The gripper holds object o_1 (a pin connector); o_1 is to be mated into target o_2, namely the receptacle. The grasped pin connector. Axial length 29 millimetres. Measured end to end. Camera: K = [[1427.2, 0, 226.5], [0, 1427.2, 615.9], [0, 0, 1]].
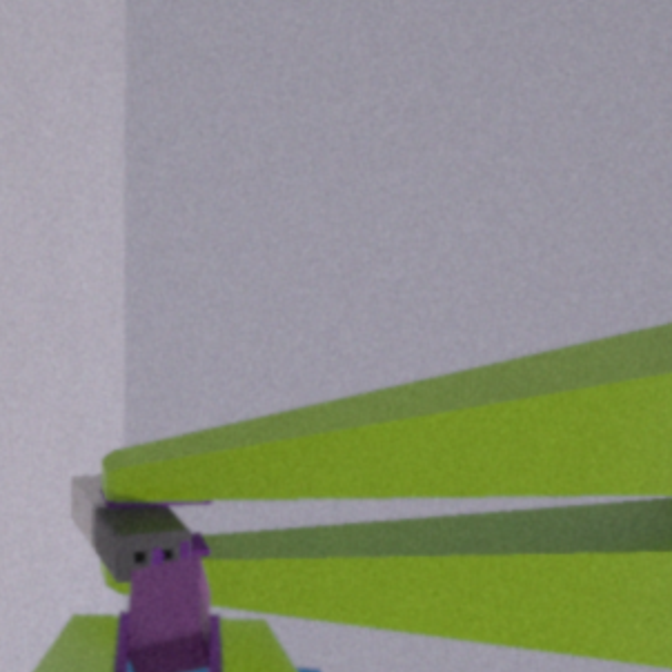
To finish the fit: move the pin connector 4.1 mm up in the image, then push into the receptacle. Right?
Not yet. That move goes the wrong way. Swing the pin connector's back end 19 deg right, pivoting on its tip. Roll it 17 deg clockwise, as seen from its back end. Move the pin connector 4.1 mm down in the image. Then guide it straight in.
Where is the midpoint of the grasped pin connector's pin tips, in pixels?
(171, 548)
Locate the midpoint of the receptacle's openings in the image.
(153, 556)
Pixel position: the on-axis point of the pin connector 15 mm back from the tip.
(170, 601)
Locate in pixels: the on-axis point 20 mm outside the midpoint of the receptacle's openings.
(206, 623)
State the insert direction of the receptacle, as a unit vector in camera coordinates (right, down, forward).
[-0.34, -0.41, 0.84]
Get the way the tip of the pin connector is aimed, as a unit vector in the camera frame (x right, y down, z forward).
[-0.02, -0.43, 0.90]
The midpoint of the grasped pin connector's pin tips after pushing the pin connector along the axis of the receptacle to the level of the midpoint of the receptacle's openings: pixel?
(153, 526)
